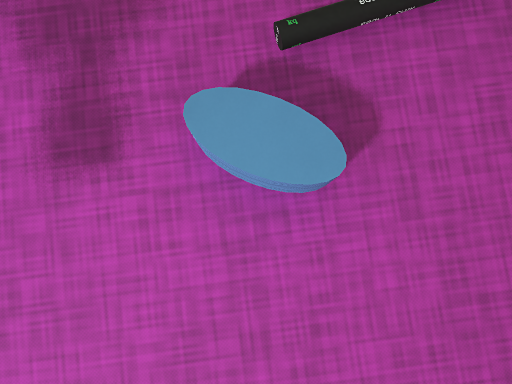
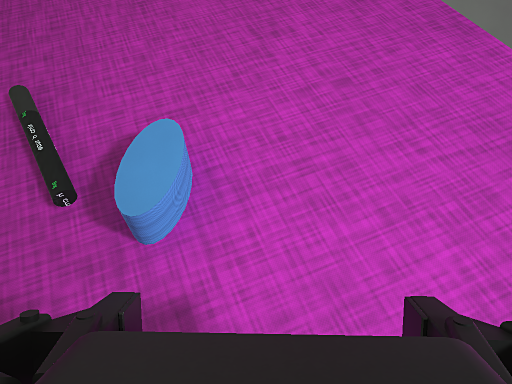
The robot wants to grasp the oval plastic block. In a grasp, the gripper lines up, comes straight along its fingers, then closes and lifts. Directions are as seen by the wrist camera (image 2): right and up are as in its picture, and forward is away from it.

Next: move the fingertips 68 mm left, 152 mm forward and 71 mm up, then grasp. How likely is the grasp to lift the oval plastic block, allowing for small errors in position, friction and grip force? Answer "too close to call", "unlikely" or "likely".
likely
